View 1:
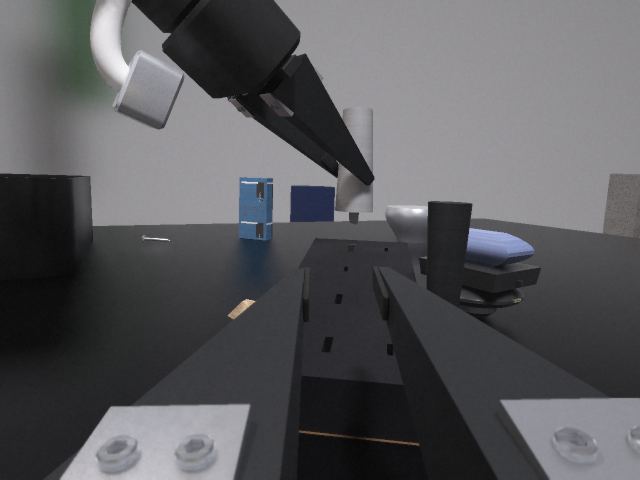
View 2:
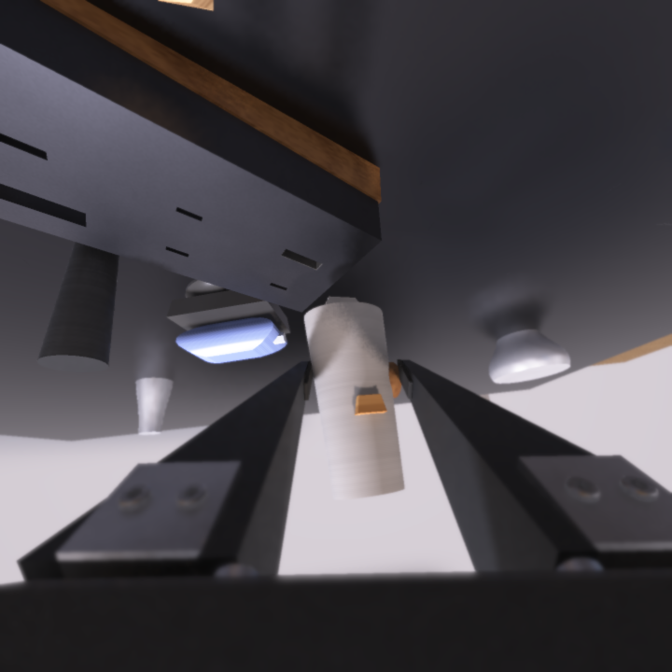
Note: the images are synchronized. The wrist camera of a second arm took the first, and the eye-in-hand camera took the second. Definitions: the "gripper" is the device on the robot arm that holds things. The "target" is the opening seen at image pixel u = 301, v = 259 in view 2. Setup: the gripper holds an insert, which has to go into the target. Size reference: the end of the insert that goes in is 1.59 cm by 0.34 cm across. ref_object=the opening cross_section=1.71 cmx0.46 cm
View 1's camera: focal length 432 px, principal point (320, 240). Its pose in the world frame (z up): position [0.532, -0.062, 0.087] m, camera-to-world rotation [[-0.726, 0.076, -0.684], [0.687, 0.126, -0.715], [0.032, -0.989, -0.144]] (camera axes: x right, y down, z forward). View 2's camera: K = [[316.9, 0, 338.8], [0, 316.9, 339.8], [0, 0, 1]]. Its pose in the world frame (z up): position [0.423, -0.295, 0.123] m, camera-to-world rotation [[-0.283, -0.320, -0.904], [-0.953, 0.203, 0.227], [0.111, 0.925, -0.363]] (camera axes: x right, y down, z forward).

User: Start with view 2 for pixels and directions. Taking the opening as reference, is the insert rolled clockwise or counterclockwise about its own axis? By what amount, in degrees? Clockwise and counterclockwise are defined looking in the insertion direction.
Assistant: Counterclockwise, 16°
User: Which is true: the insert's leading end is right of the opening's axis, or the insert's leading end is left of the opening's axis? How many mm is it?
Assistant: Right, 17.3 mm
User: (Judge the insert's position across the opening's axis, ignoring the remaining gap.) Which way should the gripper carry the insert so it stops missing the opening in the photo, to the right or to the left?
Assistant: It should carry it to the left.
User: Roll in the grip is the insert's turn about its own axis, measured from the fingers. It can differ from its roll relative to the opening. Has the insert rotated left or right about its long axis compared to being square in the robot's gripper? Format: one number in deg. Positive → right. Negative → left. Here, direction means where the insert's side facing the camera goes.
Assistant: 18
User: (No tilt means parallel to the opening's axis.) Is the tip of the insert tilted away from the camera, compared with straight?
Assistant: No
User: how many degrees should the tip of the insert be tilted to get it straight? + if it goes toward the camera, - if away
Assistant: -4°
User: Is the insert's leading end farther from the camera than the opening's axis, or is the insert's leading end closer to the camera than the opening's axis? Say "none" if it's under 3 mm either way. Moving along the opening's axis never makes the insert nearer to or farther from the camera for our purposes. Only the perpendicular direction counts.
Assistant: Farther
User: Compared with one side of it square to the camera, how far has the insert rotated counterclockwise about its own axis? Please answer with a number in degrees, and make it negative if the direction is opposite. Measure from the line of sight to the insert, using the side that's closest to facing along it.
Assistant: -22
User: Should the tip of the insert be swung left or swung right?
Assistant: It should be swung right.
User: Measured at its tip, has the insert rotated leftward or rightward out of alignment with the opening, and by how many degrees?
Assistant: Leftward, 7°
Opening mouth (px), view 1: (351, 247)
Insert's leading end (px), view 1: (353, 223)
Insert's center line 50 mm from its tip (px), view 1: (356, 152)
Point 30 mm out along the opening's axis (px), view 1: (352, 204)
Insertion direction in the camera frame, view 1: [-0.02, 0.97, 0.26]
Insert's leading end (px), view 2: (341, 298)
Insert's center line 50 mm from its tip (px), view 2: (357, 412)
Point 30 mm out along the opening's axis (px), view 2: (298, 321)
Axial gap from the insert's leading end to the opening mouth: 12.4 mm
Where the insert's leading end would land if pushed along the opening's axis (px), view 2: (340, 275)
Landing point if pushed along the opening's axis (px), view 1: (352, 240)
